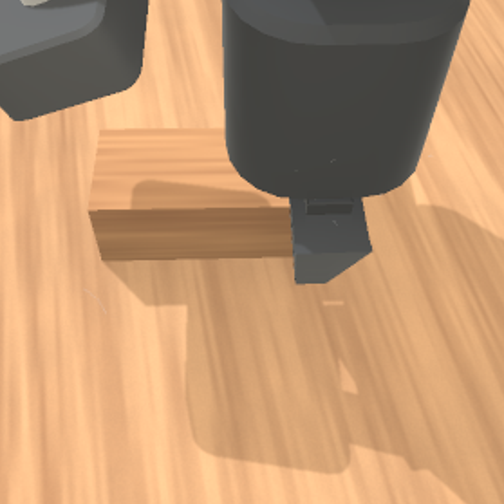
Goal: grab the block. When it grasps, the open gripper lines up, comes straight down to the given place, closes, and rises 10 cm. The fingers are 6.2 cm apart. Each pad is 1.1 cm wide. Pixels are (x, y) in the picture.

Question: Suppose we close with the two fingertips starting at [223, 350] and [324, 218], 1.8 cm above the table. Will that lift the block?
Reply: No.
